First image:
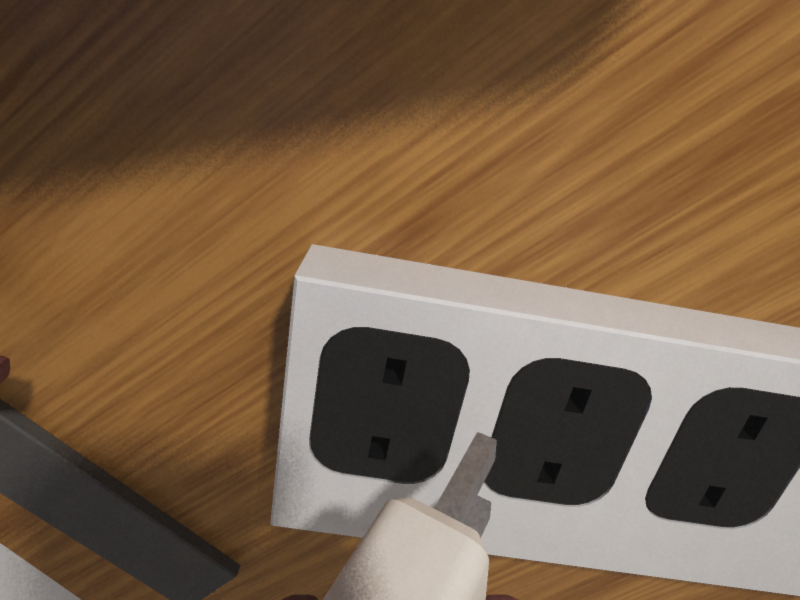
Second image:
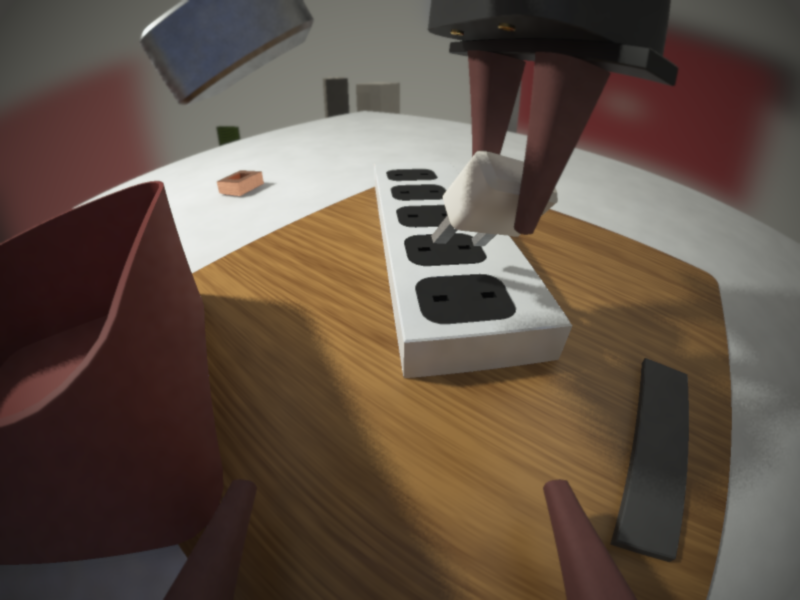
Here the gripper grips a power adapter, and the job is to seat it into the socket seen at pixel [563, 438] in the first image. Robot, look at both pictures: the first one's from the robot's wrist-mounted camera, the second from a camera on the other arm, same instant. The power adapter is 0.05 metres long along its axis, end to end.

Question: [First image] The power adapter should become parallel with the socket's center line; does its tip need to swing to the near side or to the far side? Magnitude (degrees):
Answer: 3.7 deg to the far side
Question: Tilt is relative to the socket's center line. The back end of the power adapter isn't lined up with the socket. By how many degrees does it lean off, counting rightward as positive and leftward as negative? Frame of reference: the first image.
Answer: -33.9°
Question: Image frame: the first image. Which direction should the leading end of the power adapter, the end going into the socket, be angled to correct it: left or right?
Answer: left
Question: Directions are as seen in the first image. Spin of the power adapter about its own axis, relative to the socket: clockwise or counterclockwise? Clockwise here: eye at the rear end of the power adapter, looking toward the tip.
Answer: counterclockwise
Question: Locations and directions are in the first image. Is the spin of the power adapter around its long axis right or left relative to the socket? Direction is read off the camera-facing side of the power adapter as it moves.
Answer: left
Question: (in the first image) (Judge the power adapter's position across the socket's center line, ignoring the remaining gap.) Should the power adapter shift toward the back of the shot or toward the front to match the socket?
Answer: Toward the back
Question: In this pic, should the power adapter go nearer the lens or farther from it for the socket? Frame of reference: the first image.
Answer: Farther
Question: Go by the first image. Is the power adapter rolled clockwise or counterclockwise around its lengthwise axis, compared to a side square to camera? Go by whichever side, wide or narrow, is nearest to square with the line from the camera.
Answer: counterclockwise
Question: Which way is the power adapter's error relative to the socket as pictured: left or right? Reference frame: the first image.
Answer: Left
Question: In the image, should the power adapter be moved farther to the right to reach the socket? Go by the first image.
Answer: Yes
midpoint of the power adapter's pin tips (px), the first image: (485, 476)
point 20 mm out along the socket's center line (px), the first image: (592, 504)
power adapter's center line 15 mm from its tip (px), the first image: (453, 539)
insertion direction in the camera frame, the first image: [0.01, -0.41, 0.91]
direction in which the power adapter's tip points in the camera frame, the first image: [0.51, -0.56, 0.65]
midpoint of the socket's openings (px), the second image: (444, 248)
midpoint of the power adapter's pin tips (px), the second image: (458, 241)
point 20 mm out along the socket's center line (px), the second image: (447, 214)
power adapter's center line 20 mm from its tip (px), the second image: (481, 217)
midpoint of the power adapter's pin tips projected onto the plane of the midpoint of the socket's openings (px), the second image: (455, 269)
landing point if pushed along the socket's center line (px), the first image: (475, 428)
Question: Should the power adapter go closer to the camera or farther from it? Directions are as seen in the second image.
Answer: Farther
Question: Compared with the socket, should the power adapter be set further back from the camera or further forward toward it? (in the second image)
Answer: Further back
